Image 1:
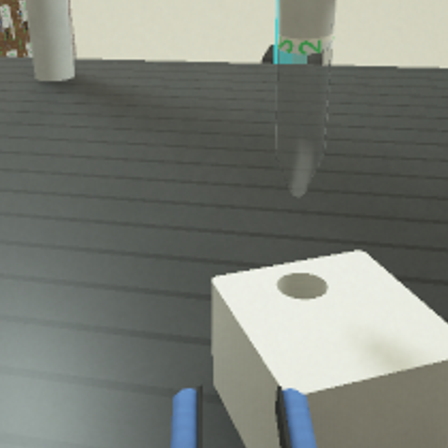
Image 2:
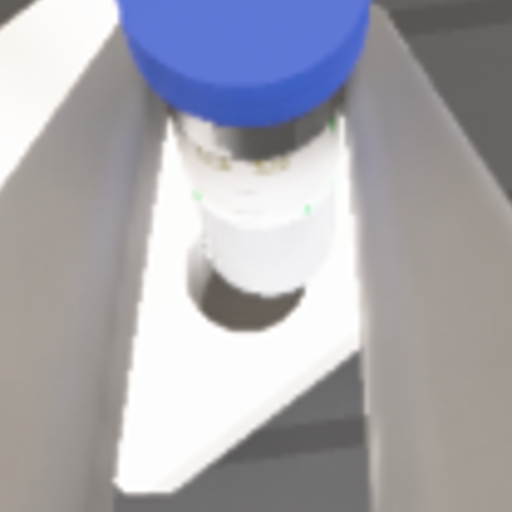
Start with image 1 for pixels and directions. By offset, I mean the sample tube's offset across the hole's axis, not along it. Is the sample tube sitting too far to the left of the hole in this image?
Yes

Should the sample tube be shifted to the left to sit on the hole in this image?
No

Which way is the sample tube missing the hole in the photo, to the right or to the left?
It's missing it to the left.

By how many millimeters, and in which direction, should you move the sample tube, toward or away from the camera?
2.9 mm toward the camera

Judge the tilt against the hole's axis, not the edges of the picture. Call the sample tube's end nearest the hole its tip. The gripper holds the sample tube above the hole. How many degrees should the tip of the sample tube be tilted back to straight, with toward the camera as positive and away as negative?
+4.4°
